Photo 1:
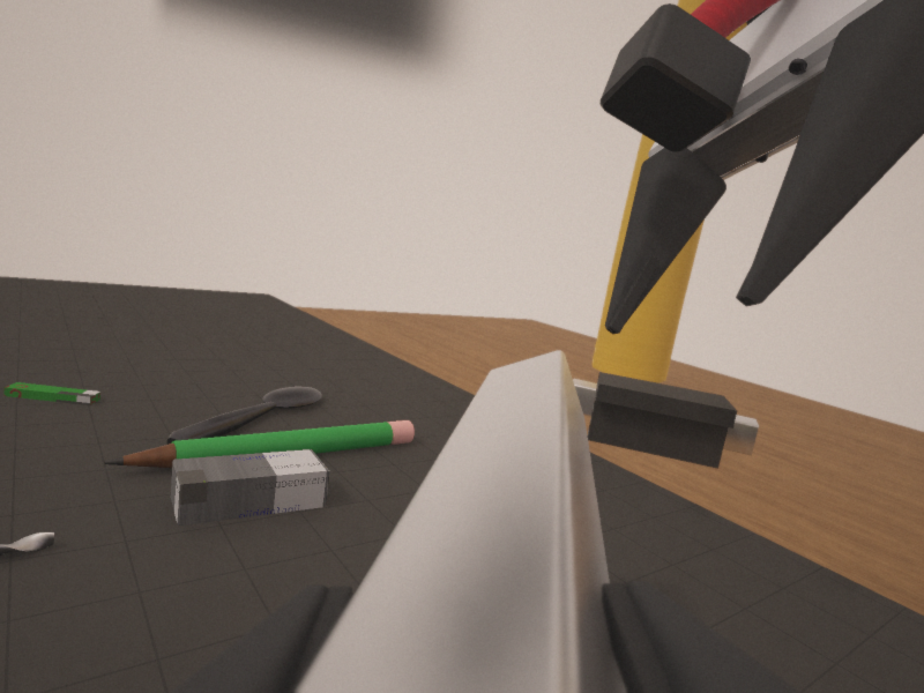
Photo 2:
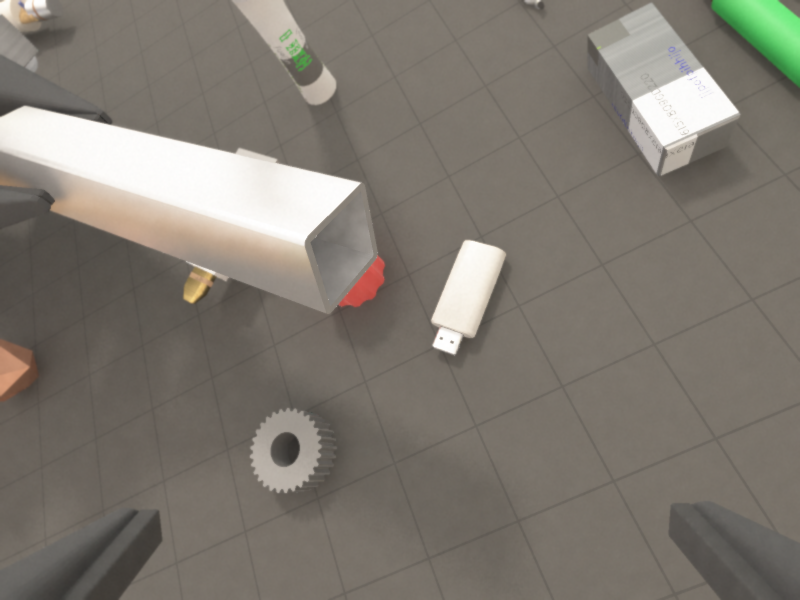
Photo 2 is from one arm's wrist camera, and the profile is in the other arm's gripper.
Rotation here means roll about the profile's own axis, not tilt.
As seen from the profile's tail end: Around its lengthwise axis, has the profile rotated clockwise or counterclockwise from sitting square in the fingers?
counterclockwise
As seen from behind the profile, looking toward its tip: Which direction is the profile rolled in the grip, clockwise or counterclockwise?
counterclockwise
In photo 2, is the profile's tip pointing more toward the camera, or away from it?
toward
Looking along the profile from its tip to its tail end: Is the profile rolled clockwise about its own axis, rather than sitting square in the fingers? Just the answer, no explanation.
yes
